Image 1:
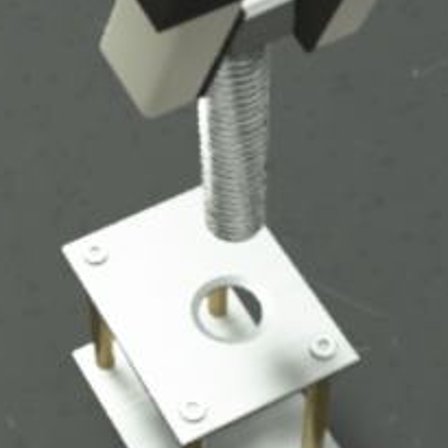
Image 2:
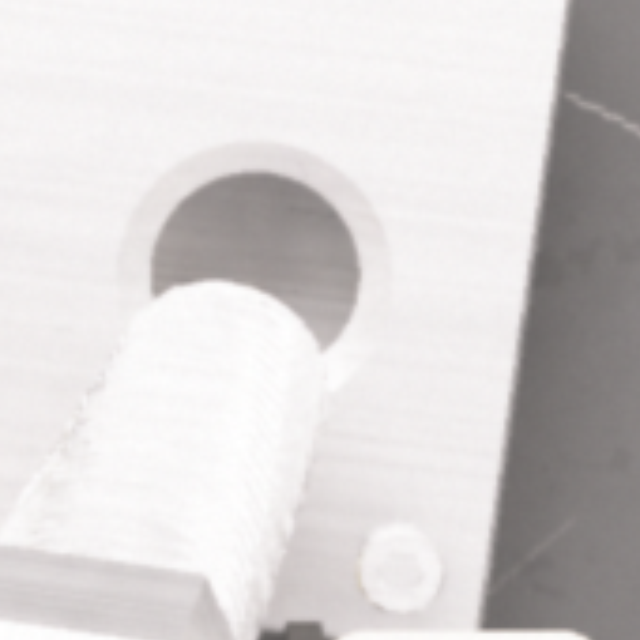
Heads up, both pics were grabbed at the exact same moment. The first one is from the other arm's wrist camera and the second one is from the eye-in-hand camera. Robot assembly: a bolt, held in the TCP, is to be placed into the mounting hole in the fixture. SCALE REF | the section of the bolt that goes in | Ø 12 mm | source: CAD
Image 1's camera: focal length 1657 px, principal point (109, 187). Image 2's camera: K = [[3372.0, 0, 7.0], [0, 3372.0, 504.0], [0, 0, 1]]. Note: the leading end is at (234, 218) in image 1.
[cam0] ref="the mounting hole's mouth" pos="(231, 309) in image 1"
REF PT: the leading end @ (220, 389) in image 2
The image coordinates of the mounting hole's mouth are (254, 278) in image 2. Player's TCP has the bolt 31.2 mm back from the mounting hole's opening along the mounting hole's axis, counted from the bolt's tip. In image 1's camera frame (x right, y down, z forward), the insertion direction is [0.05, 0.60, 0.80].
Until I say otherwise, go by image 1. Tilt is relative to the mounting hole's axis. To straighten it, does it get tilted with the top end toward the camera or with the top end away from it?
Top away

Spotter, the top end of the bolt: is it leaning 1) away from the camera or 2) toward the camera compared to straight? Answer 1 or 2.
2

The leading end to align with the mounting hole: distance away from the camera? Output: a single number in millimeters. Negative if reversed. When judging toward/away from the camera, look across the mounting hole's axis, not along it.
-0.1
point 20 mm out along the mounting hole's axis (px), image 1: (232, 252)
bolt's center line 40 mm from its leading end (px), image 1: (233, 87)
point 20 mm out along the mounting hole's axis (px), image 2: (230, 344)
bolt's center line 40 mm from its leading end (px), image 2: (111, 622)
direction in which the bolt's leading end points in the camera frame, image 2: [0.17, -0.27, 0.95]
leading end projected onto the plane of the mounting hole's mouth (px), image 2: (257, 279)
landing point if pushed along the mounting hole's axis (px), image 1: (232, 308)

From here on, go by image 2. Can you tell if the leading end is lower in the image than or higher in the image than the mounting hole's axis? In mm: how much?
lower, 0.1 mm
